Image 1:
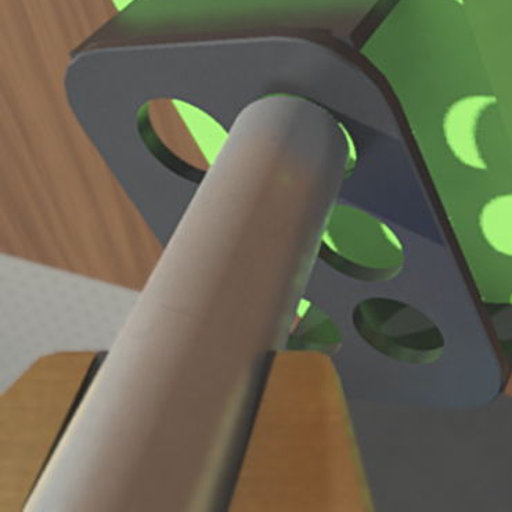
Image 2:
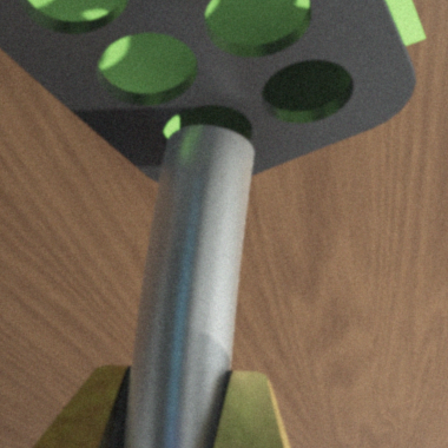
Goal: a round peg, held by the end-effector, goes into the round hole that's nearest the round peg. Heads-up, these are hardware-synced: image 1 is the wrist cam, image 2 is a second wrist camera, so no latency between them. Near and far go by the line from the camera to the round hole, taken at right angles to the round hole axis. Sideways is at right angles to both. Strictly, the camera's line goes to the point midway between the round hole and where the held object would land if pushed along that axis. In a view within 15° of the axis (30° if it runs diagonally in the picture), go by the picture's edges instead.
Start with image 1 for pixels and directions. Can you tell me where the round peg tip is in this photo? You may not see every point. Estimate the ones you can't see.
[291, 145]
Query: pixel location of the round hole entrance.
[301, 141]
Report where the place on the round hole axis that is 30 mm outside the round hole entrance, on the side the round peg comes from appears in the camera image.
[183, 292]
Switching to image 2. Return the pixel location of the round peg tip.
[210, 148]
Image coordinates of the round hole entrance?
[207, 135]
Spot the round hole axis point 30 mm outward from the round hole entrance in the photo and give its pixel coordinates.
[223, 280]
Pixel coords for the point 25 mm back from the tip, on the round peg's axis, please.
[190, 278]
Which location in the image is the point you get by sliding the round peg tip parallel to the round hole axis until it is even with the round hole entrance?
[209, 138]
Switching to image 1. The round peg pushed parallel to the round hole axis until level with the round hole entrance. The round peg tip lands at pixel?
[299, 135]
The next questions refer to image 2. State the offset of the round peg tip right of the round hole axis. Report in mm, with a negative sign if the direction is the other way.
0
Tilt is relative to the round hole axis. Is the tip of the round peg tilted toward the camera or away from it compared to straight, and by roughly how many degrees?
Toward the camera, 9°
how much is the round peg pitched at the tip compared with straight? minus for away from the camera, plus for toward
+9°
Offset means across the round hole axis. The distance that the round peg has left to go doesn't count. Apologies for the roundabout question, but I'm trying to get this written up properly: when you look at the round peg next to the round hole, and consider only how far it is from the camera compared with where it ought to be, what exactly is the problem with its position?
It's too far from the camera
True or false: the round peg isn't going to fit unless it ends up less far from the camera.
True
